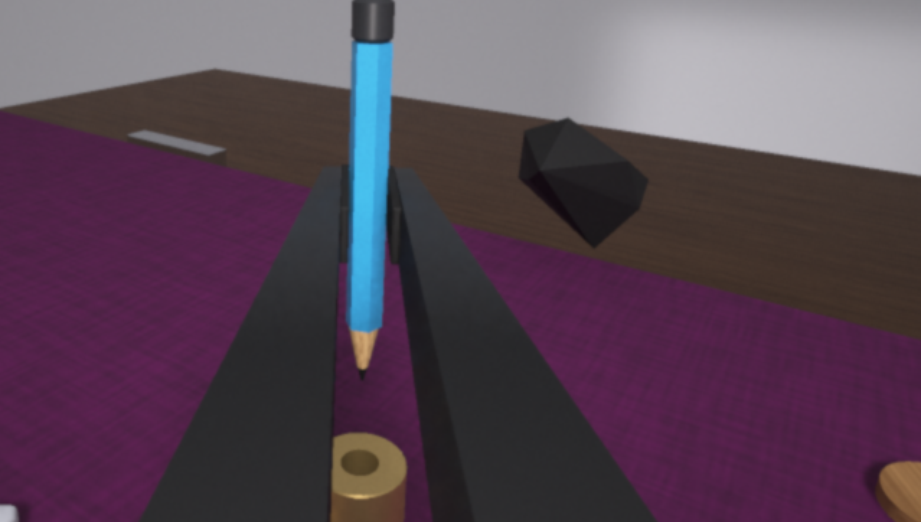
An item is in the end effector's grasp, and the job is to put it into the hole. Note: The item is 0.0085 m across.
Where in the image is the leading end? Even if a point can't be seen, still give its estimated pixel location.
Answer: (362, 379)
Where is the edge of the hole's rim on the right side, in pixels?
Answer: (379, 463)
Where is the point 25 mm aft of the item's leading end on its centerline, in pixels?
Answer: (365, 284)
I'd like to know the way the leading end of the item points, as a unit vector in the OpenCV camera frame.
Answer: [-0.02, 0.94, 0.34]
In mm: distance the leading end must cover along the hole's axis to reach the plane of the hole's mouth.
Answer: 25.6 mm
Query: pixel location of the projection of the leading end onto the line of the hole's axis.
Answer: (362, 375)
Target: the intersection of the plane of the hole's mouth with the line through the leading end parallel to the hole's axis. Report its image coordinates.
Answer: (359, 466)
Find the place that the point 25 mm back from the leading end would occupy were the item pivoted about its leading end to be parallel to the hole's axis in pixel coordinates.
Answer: (365, 284)
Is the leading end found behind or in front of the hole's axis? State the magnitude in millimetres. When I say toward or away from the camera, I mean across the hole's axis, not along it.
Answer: In front, 1.6 mm
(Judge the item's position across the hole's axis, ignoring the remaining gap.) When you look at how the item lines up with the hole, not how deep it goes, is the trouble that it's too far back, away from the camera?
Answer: No
